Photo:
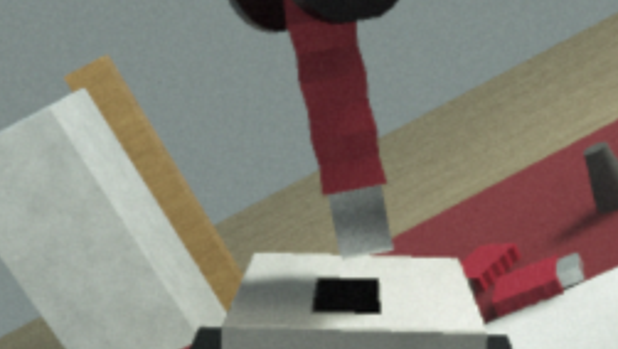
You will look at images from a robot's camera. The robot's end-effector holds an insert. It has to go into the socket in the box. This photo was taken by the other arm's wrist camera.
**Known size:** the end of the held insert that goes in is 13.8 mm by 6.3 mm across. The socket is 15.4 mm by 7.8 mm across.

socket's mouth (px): (347, 294)
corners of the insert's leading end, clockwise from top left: (339, 235), (383, 226), (392, 250), (342, 260)
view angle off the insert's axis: 76°
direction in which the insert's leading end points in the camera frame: [0.17, 0.95, 0.27]
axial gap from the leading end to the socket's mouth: 6.8 mm
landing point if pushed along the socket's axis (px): (362, 294)

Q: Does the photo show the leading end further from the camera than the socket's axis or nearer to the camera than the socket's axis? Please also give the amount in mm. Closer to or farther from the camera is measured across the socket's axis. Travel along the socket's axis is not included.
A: 0.0 mm

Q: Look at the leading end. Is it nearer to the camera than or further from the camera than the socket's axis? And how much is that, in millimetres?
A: 0.0 mm

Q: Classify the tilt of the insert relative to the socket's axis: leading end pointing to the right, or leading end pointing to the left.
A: right
